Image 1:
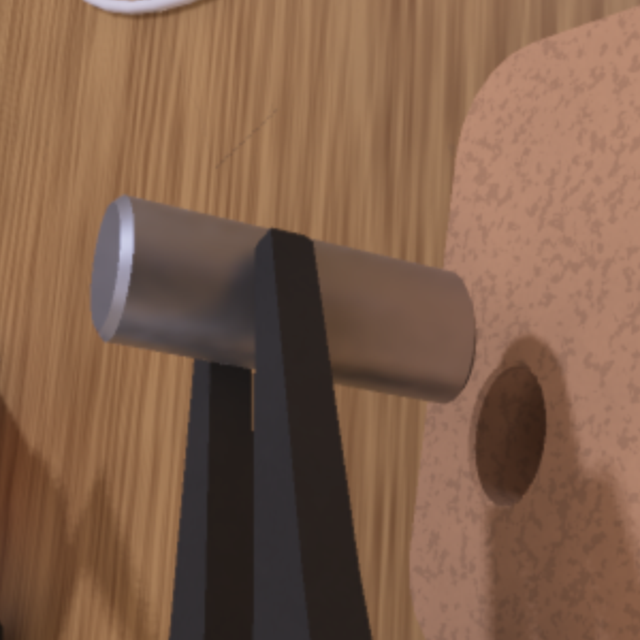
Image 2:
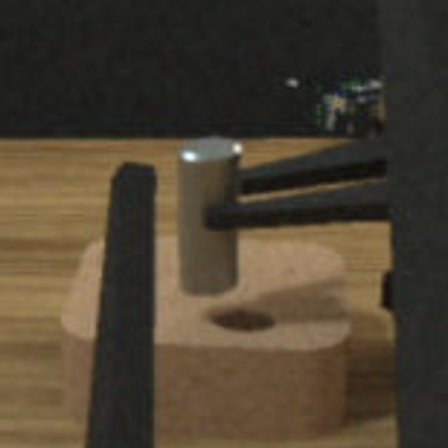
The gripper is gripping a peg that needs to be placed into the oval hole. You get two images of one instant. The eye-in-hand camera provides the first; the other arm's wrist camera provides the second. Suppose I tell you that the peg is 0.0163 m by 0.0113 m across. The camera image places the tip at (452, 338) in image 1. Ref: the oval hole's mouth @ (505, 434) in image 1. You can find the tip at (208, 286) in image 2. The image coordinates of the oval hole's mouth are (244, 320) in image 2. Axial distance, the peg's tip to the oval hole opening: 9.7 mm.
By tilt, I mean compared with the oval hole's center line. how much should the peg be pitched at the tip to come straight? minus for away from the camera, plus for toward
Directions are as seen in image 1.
-7°
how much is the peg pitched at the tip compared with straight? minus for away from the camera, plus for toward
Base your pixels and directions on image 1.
+7°
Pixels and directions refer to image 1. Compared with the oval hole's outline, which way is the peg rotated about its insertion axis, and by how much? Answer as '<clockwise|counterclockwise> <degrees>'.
counterclockwise 20
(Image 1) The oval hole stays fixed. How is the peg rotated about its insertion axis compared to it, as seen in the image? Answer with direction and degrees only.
counterclockwise 20 degrees
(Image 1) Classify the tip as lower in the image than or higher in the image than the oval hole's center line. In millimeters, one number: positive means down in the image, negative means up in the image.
-9.8
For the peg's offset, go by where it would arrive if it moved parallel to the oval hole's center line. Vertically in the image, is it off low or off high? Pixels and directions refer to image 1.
High
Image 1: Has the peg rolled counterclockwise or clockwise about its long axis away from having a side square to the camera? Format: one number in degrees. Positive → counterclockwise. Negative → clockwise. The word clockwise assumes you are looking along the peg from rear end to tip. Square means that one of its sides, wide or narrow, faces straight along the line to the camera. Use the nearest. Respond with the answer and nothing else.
30
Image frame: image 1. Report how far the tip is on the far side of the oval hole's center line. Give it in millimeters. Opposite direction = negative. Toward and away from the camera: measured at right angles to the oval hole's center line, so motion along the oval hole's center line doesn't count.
1.3
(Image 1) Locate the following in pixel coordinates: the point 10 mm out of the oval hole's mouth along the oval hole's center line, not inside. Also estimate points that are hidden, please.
(440, 422)
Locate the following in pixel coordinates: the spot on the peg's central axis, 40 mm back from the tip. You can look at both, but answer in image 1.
(124, 269)
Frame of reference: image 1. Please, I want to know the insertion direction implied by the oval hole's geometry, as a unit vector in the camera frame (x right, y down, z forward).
[0.86, 0.19, 0.48]
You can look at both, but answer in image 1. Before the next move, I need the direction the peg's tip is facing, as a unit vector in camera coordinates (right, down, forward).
[0.91, 0.18, 0.37]
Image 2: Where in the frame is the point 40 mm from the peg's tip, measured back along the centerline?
(209, 153)
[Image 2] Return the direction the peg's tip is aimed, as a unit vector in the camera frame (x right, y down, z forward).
[-0.01, 0.91, 0.42]
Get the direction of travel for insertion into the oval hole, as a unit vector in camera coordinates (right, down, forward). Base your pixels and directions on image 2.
[-0.02, 0.95, 0.30]
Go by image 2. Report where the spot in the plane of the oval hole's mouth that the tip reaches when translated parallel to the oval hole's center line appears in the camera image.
(208, 318)
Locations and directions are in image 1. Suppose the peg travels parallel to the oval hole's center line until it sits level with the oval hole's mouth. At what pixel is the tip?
(515, 352)
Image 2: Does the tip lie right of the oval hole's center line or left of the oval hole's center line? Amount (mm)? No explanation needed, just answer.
left, 9.8 mm
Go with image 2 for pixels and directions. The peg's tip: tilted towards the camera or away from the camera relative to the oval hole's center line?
away
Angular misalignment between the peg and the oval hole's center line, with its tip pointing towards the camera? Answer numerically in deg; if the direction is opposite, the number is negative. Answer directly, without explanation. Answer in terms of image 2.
-7
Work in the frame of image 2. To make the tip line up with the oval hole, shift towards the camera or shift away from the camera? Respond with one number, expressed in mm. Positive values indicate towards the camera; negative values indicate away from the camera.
0.4
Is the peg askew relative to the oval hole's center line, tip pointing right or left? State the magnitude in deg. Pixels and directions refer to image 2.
right, 1 degree
